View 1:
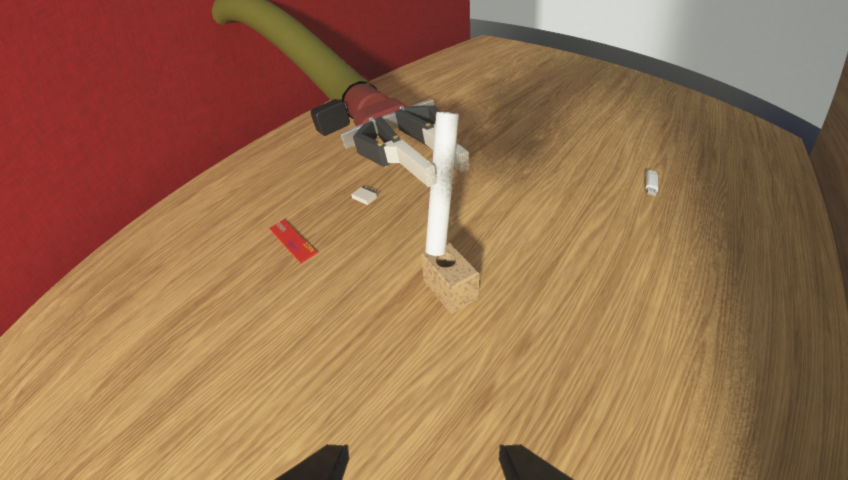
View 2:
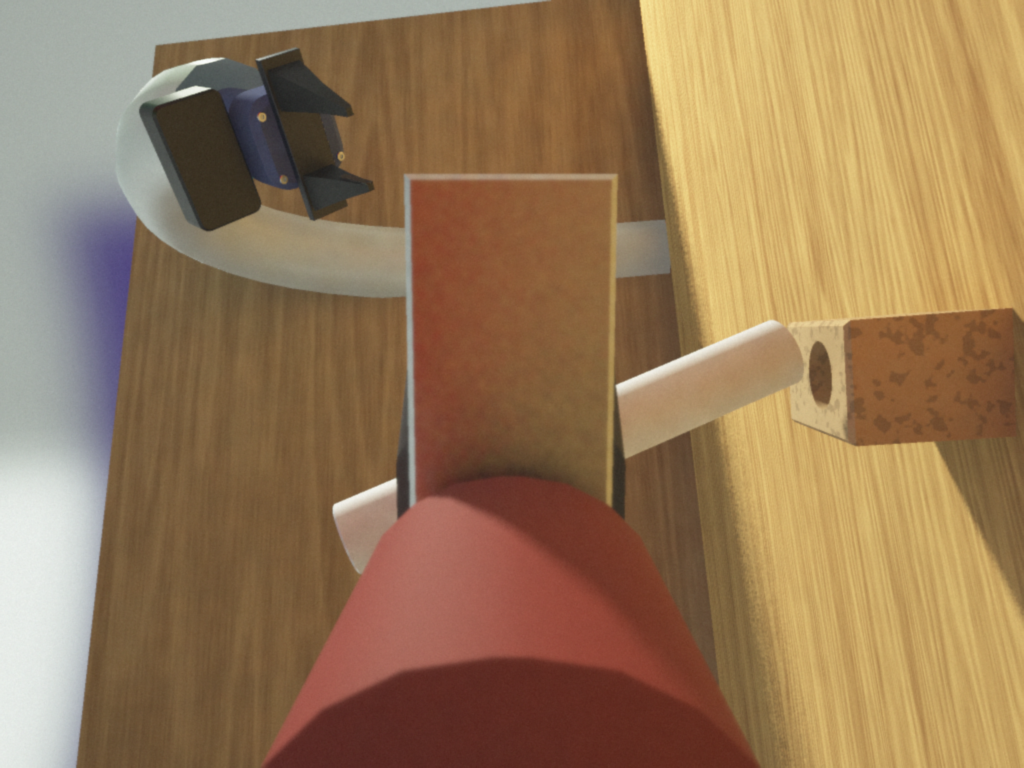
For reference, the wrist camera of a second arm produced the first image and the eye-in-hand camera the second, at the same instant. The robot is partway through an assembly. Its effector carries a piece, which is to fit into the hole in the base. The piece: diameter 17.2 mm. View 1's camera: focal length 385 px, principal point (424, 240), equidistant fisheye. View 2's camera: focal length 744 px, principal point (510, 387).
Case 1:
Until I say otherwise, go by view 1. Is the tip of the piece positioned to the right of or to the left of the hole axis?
left
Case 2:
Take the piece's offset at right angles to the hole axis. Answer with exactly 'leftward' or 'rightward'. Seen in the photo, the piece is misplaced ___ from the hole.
leftward
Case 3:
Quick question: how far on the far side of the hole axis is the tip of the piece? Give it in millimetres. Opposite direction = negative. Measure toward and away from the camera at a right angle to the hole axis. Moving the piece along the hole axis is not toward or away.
0.9
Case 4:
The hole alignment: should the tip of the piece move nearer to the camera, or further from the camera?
nearer
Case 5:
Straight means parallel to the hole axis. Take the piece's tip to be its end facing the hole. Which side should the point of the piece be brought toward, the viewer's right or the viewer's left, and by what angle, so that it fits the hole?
The viewer's right, 7.6°
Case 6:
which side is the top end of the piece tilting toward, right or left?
right
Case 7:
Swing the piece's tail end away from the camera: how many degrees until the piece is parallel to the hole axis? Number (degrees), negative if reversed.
-21.2
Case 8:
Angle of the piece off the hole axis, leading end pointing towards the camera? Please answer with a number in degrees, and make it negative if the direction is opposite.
21.2
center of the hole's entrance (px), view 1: (445, 260)
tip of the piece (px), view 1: (435, 251)
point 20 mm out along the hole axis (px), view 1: (445, 243)
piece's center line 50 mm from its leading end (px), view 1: (440, 195)
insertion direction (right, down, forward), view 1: [0.06, 0.72, 0.69]
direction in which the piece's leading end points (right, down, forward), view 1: [-0.07, 0.92, 0.39]
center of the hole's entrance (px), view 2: (819, 375)
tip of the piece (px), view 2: (782, 352)
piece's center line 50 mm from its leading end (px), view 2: (604, 428)
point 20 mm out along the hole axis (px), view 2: (741, 380)
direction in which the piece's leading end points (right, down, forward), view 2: [0.91, -0.38, 0.14]
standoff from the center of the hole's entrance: 10.7 mm
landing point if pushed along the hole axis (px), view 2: (825, 349)
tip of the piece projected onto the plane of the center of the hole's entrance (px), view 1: (435, 259)
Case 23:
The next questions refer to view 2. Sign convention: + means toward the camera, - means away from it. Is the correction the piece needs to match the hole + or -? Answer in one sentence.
The correction is -.
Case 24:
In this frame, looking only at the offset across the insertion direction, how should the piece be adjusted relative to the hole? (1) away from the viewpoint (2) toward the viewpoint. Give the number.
1
